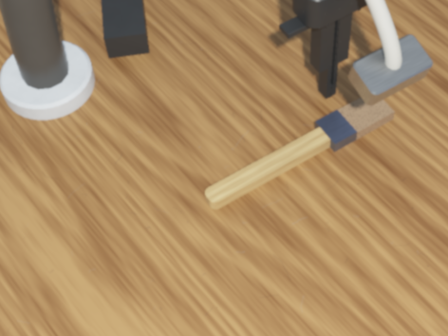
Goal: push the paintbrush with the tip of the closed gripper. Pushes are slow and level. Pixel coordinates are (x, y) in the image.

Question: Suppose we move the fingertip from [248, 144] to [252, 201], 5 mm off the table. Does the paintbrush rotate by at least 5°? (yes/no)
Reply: yes
